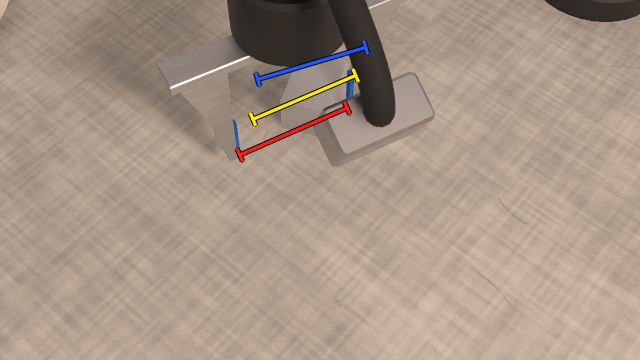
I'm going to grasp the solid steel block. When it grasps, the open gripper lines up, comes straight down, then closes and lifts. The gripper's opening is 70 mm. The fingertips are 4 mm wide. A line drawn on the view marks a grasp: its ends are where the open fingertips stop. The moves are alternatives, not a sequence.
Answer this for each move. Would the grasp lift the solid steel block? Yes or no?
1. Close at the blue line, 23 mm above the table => No
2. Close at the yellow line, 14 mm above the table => Yes
